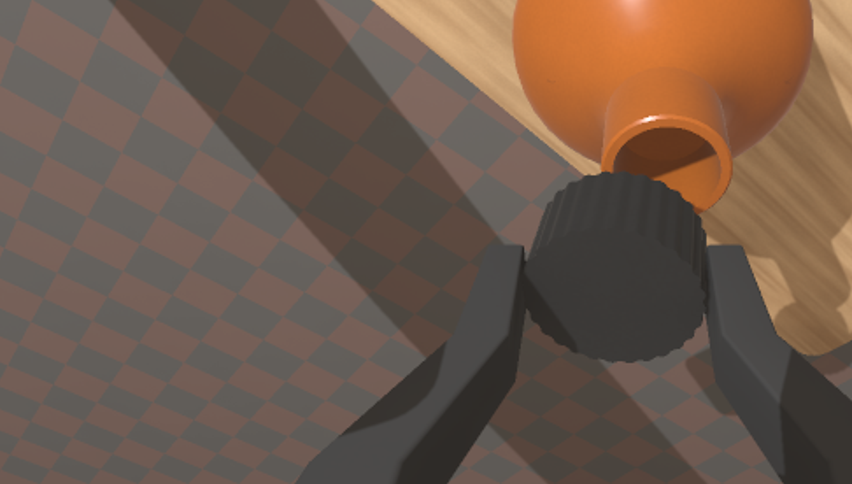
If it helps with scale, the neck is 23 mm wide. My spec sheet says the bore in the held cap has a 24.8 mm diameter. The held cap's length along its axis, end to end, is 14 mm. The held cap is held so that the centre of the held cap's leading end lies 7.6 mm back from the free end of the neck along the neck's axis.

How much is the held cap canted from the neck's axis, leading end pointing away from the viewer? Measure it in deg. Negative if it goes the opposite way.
1
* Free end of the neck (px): [666, 172]
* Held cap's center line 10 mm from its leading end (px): [615, 281]
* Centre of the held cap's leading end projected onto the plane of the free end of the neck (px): [623, 211]
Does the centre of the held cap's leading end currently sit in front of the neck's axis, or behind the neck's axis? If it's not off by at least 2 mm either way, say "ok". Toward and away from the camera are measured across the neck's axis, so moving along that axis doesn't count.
Behind
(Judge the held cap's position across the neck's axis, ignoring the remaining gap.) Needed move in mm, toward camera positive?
8.8 mm
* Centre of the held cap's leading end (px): [622, 239]
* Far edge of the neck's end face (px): [665, 221]
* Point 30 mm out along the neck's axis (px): [672, 304]
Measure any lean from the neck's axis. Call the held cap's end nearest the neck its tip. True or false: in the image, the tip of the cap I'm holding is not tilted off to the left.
True
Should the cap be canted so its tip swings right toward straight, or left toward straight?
Left
